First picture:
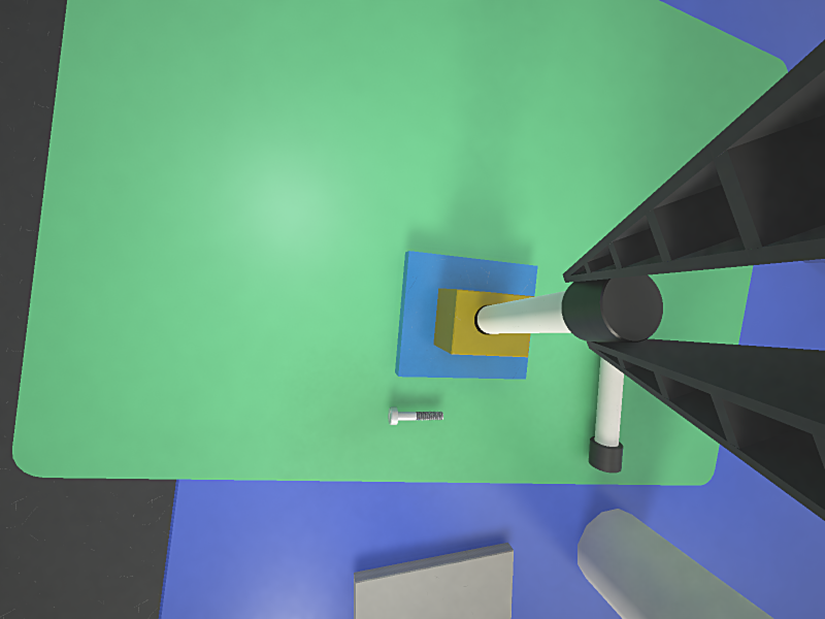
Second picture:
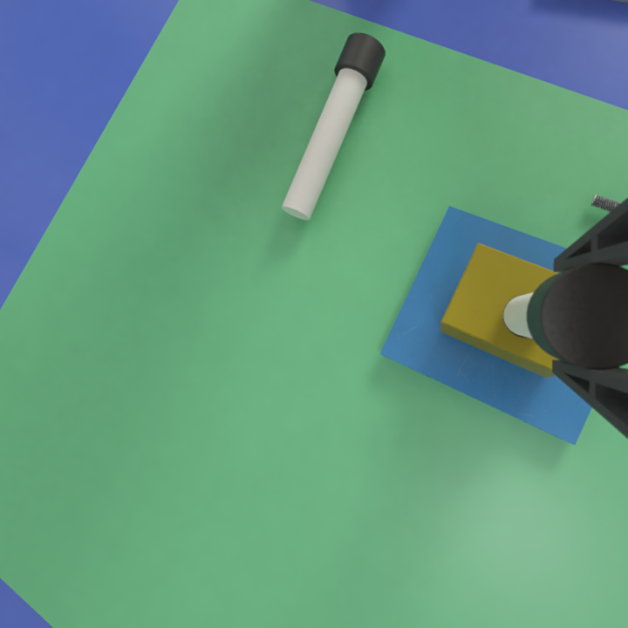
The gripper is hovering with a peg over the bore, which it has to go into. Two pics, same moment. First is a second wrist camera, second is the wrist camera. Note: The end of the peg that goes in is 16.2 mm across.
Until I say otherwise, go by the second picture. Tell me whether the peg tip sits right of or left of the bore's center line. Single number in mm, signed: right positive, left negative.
-0.8
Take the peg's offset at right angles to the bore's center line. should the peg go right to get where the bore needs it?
yes
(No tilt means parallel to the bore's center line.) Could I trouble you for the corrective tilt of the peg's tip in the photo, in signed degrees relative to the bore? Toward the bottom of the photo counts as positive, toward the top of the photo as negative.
+9°
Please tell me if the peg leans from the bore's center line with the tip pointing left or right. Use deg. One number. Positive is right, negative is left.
1
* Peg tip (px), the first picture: (490, 319)
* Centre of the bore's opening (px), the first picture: (488, 319)
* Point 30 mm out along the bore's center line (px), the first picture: (516, 326)
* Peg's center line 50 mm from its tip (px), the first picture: (539, 314)
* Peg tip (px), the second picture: (525, 315)
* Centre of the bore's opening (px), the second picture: (526, 316)
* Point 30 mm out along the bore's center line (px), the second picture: (540, 302)
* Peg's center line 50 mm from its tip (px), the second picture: (550, 315)
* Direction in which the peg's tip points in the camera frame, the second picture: [0.25, 0.00, 0.97]
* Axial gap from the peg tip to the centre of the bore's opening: 1.4 mm
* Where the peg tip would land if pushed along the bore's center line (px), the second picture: (524, 316)
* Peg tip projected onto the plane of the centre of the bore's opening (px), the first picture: (489, 319)
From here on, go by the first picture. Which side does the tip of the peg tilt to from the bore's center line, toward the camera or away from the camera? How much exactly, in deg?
Away, 4 degrees
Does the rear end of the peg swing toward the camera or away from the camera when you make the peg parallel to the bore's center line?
Away
